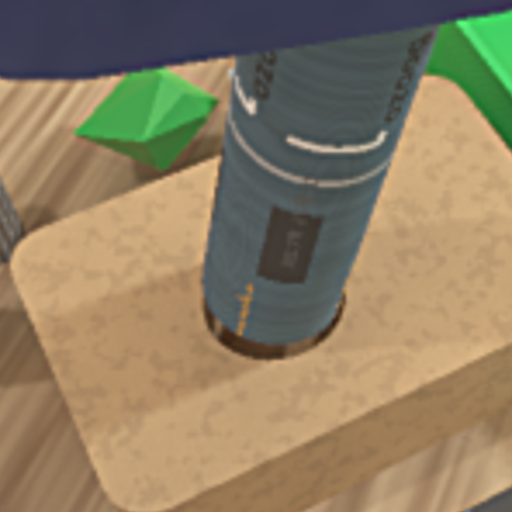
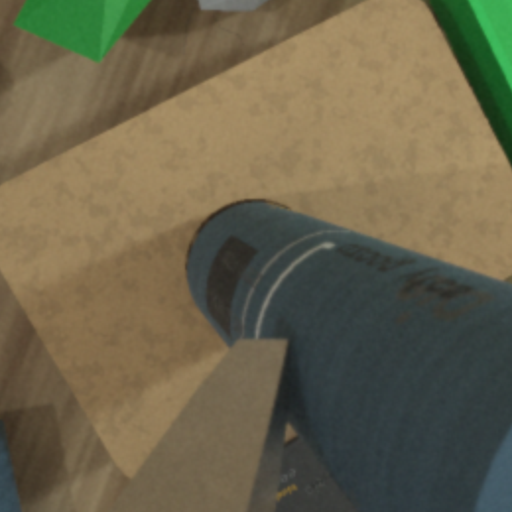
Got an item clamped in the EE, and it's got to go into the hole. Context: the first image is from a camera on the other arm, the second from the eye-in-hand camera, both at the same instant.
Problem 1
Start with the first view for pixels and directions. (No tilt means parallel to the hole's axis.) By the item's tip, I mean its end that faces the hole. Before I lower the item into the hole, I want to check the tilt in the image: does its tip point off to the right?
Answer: No

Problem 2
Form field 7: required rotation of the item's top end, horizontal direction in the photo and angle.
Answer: Left, 14°

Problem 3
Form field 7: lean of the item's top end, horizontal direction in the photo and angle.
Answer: Right, 14°

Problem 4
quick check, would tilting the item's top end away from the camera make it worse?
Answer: no

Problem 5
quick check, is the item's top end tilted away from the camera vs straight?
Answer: no
